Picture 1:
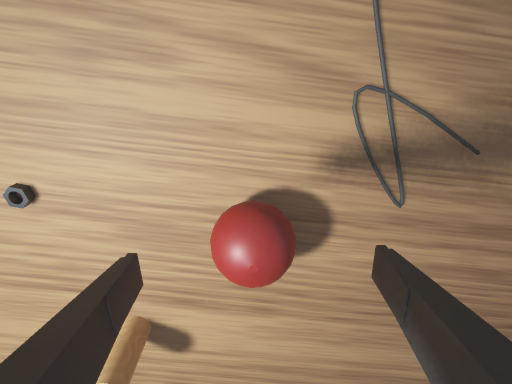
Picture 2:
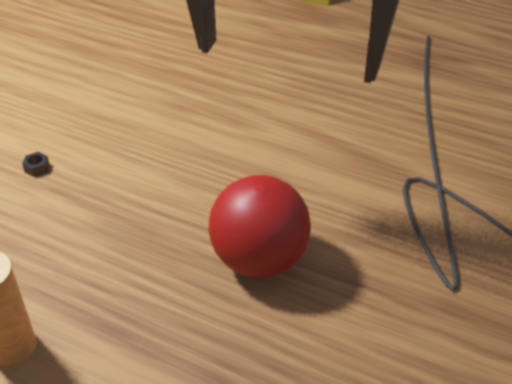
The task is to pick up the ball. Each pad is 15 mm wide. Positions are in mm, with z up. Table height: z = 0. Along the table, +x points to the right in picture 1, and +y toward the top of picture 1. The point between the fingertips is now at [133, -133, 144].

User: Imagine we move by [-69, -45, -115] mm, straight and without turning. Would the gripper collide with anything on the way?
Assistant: Yes

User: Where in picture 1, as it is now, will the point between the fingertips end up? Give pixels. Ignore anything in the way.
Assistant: [175, 231]

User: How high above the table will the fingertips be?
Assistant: 29 mm

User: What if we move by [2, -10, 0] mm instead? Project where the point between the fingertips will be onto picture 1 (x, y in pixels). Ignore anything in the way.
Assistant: [261, 283]

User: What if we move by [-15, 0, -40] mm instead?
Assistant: [231, 225]
